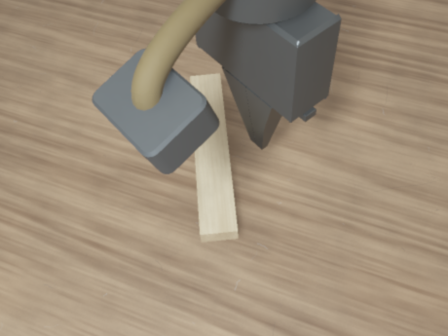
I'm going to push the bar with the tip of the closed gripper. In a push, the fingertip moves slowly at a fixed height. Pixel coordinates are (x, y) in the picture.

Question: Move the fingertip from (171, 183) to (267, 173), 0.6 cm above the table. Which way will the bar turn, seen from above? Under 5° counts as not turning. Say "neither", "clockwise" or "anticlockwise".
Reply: anticlockwise
